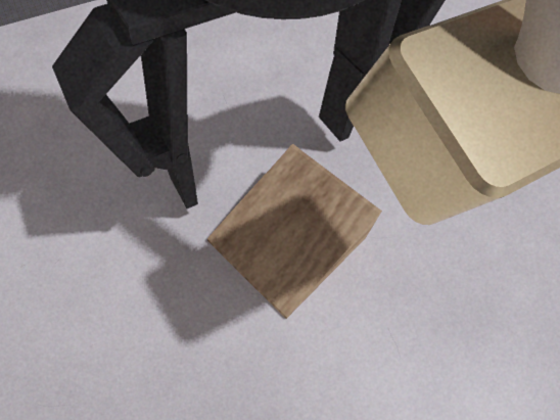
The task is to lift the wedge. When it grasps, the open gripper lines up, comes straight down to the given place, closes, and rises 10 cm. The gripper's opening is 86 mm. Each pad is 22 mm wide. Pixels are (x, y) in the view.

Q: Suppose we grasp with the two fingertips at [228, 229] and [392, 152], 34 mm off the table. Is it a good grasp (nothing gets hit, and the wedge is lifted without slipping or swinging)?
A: No.
